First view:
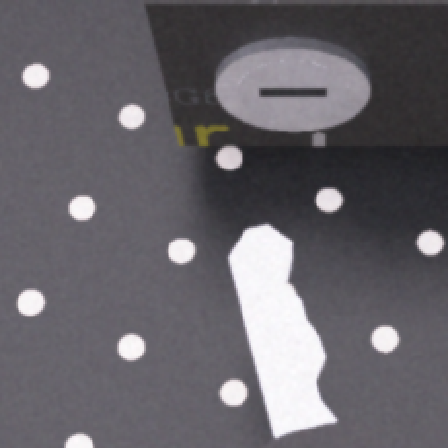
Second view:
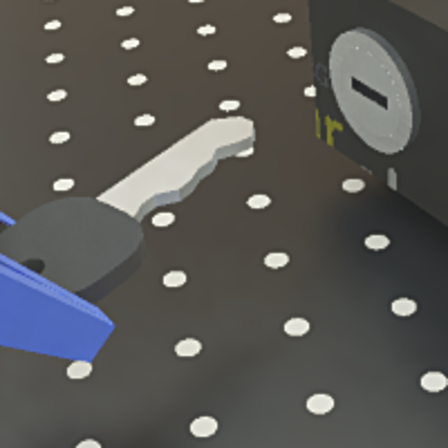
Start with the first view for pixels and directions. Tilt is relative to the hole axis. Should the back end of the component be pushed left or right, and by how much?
Left, 14°

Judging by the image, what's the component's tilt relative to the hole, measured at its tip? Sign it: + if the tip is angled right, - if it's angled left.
-14°

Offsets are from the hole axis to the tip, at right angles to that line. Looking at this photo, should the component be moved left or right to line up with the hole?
It should be moved right.

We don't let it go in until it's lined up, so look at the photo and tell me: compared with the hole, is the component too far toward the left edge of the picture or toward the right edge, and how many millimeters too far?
Toward the left edge, 4 mm

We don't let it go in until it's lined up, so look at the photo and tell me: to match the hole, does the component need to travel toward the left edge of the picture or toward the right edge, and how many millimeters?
Toward the right edge, 4 mm
